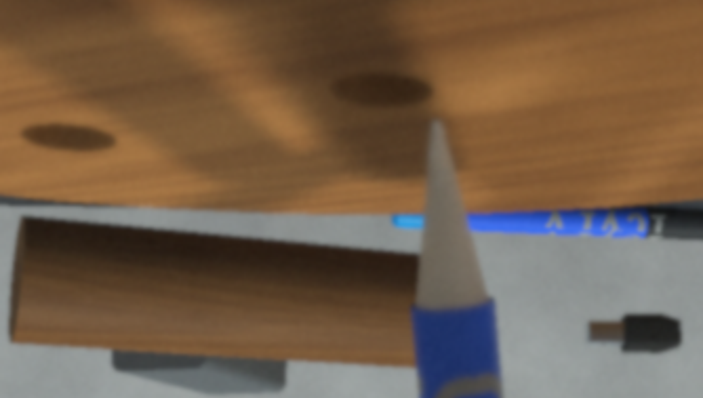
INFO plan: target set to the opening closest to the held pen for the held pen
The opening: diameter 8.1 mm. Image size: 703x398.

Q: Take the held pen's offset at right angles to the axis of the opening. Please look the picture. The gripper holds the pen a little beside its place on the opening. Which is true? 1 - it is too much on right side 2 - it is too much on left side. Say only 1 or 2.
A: 1
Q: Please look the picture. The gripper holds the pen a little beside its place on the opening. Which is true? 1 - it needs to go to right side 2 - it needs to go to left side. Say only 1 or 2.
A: 2
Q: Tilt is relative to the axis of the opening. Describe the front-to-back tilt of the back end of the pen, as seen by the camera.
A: Leaning away from the camera
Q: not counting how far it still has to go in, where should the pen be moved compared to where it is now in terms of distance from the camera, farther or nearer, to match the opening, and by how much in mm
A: nearer, 7 mm
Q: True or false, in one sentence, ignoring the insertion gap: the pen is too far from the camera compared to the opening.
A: True, it is too far from the camera.
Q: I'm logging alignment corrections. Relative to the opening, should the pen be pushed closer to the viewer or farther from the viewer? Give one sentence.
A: It should be pushed closer to the viewer.
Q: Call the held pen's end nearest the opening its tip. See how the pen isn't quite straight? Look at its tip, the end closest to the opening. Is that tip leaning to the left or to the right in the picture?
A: Left
